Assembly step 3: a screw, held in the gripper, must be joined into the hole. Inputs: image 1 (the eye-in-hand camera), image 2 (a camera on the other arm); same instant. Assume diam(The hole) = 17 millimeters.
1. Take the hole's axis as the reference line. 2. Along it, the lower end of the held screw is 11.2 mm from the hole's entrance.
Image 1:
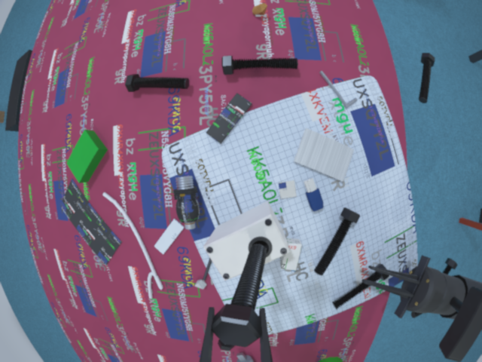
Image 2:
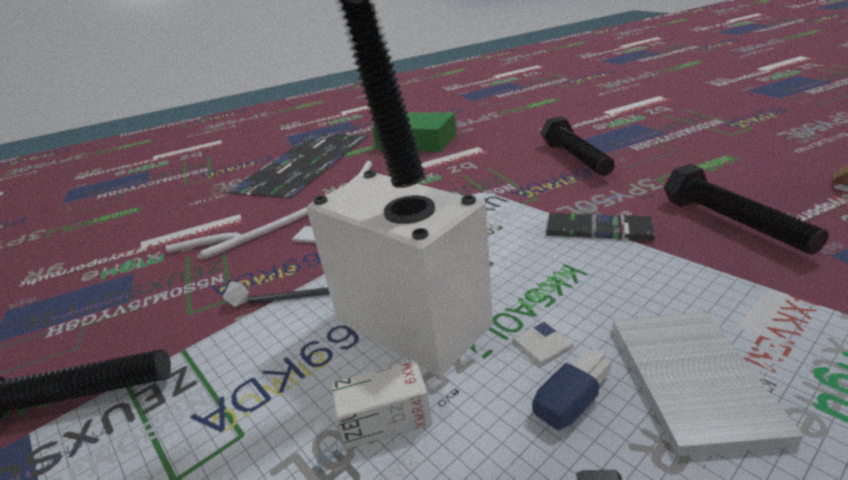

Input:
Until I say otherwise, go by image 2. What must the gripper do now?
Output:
Swing the screw's tail end 8° right and 5° towards the camera, pivoting on its tip. Move the screw 1.7 mm left and 2.2 mm towards the camera. Then slide it straight in.
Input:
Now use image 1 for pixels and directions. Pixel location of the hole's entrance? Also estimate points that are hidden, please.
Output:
(260, 248)
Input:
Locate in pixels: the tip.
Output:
(258, 251)
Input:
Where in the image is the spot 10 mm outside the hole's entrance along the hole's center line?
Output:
(260, 252)
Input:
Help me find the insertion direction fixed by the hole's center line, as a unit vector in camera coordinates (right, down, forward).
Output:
[0.09, -0.08, 0.99]
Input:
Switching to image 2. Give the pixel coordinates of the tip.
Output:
(408, 181)
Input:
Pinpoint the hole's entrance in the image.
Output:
(408, 206)
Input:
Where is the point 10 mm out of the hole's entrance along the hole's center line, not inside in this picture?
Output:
(405, 186)
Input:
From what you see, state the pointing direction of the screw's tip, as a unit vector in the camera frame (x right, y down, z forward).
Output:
[0.26, 0.86, 0.44]
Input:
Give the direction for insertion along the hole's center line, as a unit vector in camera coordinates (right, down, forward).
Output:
[0.12, 0.85, 0.52]
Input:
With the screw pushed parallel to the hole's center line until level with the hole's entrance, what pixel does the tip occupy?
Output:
(412, 203)
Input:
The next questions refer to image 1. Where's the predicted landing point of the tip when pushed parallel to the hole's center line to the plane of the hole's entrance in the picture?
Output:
(258, 246)
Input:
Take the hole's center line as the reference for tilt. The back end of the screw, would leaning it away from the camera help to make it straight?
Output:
No
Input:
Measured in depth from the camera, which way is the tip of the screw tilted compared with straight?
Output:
Toward the camera
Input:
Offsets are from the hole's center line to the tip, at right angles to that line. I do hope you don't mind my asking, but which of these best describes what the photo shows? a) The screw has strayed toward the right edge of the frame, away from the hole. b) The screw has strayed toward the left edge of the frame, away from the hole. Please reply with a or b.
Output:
b
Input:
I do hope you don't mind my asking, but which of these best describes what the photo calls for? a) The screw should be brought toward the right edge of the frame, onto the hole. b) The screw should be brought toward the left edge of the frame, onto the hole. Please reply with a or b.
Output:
a
